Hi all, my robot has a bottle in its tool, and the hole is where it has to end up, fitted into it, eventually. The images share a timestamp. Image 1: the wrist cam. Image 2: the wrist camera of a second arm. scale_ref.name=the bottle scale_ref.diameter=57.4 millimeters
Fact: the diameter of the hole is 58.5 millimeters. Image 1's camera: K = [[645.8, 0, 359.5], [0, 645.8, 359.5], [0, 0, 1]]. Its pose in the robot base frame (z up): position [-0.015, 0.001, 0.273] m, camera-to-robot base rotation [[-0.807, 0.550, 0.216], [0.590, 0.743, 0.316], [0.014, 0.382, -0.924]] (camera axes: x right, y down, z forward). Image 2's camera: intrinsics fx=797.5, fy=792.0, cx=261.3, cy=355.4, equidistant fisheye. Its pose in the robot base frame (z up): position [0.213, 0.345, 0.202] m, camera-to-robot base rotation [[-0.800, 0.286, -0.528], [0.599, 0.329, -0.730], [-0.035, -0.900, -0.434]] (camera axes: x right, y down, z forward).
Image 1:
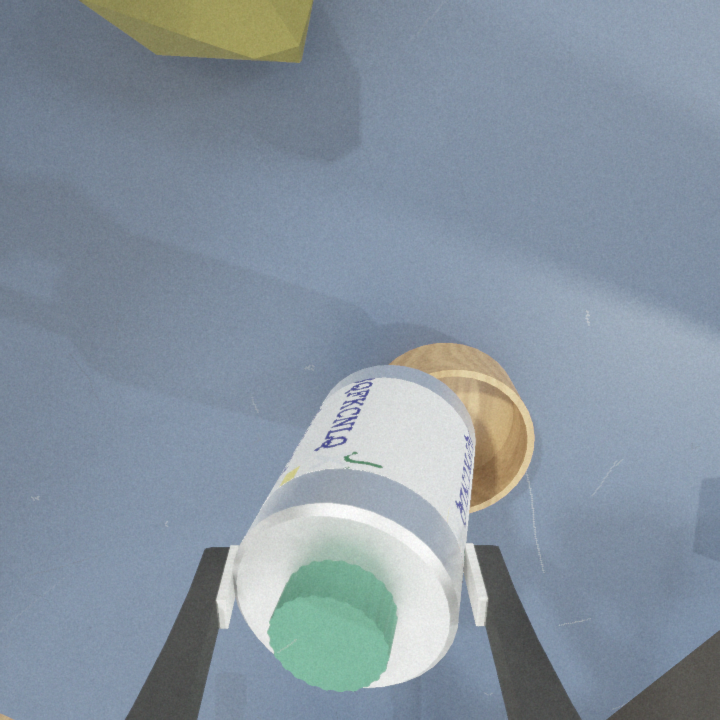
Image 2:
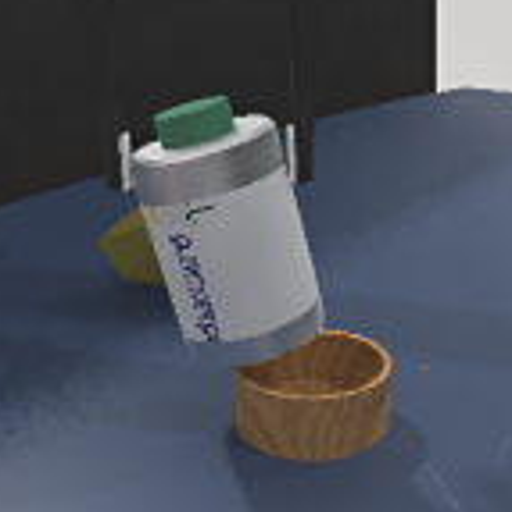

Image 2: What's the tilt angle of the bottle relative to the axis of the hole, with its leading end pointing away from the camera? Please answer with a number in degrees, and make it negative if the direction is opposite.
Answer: 1.1
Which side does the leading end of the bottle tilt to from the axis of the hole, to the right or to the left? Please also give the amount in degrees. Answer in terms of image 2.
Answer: 12.8° right
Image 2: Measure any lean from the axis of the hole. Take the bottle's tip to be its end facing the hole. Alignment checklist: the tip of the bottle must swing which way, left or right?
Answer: left
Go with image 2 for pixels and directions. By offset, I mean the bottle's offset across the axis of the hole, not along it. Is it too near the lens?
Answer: No
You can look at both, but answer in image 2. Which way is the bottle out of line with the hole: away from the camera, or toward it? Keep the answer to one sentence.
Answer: It is out of line away from the camera.
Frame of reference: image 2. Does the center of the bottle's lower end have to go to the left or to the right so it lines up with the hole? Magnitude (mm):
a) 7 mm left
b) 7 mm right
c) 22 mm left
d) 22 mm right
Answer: d
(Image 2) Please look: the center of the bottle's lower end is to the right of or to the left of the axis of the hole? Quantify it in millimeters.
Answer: 22 mm left
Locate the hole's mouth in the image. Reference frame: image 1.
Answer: [450, 446]
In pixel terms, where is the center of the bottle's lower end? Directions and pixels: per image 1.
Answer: [395, 435]
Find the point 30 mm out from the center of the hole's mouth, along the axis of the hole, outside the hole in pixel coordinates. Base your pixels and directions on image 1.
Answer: [463, 491]
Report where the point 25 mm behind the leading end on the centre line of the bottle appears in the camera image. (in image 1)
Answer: [383, 472]
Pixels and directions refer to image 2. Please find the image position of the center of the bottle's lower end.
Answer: [257, 334]
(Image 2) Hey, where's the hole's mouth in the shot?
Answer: [312, 361]
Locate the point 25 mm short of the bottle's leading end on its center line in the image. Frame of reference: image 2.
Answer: [241, 280]
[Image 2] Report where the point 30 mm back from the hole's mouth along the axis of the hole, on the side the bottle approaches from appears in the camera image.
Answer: [311, 292]
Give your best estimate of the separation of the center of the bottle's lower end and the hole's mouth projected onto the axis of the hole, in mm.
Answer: 8
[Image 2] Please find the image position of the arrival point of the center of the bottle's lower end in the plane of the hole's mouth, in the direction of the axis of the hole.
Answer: [258, 353]
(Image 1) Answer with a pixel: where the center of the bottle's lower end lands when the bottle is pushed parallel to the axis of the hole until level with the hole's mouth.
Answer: [394, 424]
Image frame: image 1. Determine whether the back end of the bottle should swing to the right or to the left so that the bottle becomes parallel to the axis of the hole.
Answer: Right
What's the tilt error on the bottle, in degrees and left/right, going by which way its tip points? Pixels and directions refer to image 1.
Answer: 12.7° right
